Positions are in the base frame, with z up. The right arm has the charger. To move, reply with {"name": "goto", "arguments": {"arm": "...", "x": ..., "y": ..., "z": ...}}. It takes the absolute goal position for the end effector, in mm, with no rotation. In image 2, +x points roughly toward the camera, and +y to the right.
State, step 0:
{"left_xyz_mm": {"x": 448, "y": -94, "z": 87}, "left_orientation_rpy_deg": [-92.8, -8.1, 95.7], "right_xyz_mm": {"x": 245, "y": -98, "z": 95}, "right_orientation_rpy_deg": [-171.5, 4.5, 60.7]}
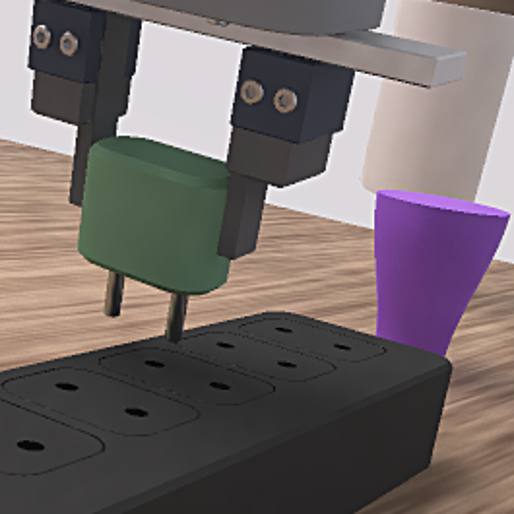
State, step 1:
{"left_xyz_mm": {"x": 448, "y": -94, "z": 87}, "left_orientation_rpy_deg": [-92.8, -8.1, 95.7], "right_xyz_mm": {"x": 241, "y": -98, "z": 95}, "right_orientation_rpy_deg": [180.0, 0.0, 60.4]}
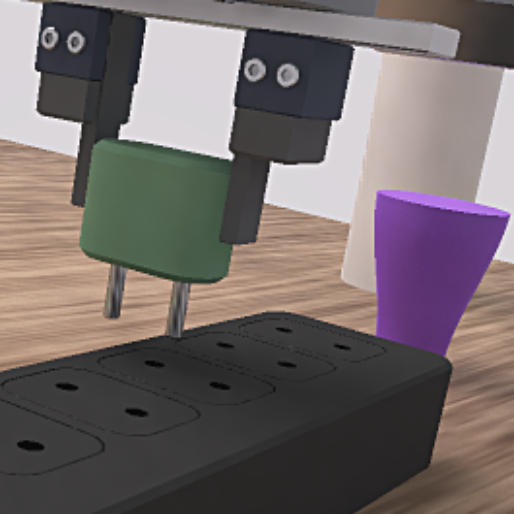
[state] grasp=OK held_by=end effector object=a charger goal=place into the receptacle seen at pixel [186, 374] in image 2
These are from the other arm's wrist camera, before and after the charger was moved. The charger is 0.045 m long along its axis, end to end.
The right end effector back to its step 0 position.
{"name": "goto", "arguments": {"arm": "right", "x": 245, "y": -98, "z": 95}}

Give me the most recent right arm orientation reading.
[180.0, 0.0, 60.4]
